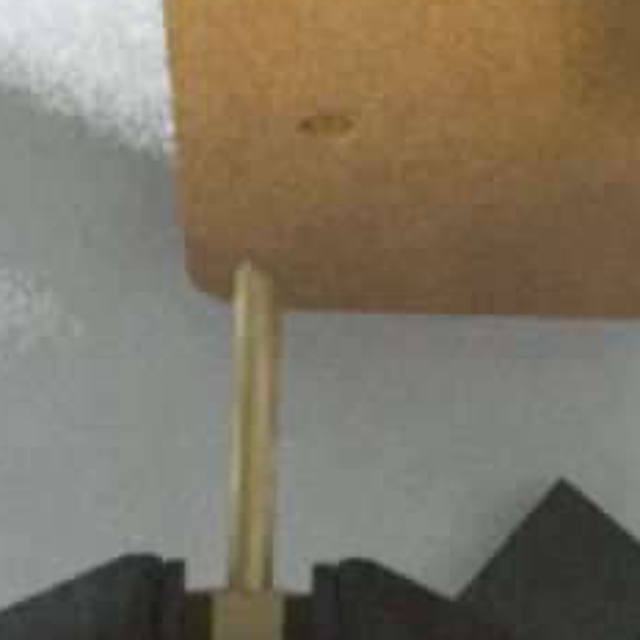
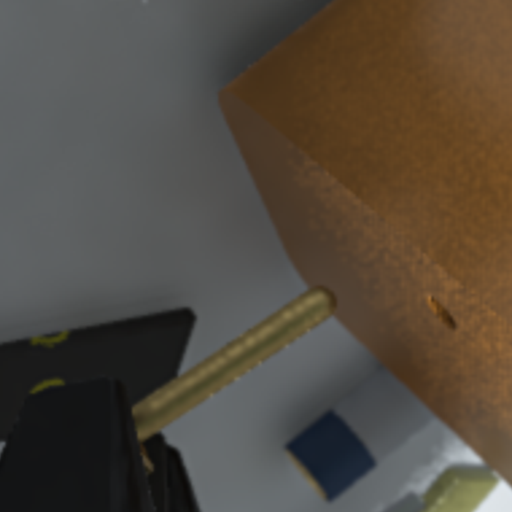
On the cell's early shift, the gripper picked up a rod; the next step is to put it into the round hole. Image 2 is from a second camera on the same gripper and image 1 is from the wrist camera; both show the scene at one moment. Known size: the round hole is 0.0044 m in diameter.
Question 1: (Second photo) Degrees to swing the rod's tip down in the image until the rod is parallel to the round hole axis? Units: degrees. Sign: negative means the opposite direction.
-5.1

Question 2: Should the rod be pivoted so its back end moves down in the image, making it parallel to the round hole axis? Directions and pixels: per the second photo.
Yes

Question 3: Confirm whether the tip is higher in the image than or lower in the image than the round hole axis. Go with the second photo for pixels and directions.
Higher

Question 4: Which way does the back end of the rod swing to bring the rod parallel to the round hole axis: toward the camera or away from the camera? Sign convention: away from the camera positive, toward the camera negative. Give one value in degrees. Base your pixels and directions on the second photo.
-2.5

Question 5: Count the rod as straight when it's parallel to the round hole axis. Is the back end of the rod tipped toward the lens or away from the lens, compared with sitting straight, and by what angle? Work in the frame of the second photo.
Away from the lens, 2.5°
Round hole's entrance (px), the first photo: (327, 129)
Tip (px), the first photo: (260, 259)
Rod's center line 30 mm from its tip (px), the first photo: (248, 612)
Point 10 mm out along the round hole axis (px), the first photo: (324, 247)
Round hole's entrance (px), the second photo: (441, 312)
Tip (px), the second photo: (333, 293)
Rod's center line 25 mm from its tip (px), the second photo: (152, 414)
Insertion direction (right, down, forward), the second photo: [0.78, -0.62, 0.01]
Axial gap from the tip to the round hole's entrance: 8.1 mm
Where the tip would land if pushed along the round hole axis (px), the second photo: (388, 249)
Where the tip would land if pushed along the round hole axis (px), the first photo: (262, 169)

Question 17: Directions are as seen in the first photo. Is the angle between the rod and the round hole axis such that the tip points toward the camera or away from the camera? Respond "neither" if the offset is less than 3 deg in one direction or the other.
Toward

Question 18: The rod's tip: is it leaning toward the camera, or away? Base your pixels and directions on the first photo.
toward
